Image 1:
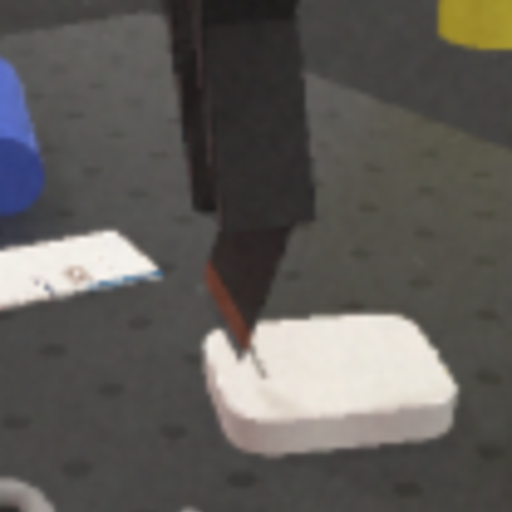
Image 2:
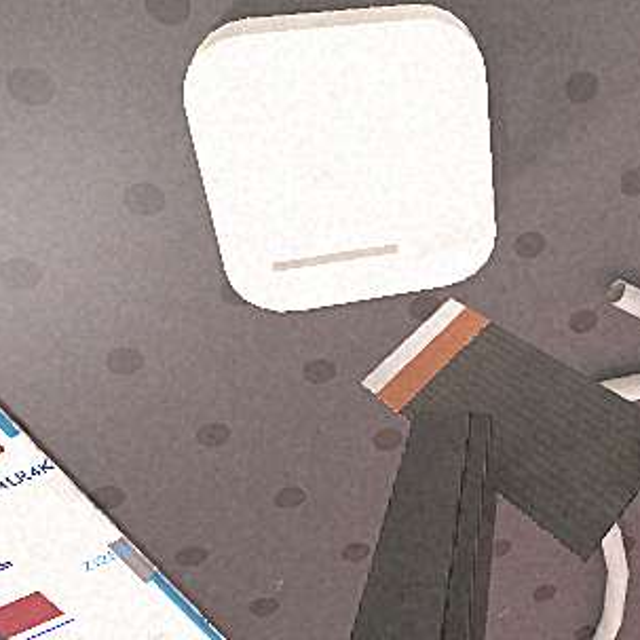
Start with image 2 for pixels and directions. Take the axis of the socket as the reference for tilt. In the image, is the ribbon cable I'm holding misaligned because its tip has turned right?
No
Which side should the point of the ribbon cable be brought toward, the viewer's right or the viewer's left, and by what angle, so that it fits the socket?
The viewer's right, 29°
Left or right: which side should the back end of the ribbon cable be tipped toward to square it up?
Left
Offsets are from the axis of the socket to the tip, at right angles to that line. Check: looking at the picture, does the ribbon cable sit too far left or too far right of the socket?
Too far right
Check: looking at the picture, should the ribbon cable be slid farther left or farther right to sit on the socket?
Farther left
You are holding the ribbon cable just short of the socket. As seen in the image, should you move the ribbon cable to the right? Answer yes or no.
No
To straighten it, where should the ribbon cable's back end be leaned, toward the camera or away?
It should be leaned away from the camera.
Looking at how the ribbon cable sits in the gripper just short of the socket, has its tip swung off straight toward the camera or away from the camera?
Its tip has swung 10° away from the camera.
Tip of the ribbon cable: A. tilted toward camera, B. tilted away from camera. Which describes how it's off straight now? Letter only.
B
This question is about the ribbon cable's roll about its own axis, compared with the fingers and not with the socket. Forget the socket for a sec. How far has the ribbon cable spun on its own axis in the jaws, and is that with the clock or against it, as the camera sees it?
25 degrees against the clock
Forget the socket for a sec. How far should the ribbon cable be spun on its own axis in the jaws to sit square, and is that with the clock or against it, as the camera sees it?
25 degrees with the clock
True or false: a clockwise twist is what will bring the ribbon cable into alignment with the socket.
True
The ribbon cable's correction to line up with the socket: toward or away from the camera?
Toward
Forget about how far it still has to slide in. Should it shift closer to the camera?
Yes
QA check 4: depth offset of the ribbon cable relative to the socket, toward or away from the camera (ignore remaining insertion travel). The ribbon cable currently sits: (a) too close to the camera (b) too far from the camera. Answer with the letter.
b
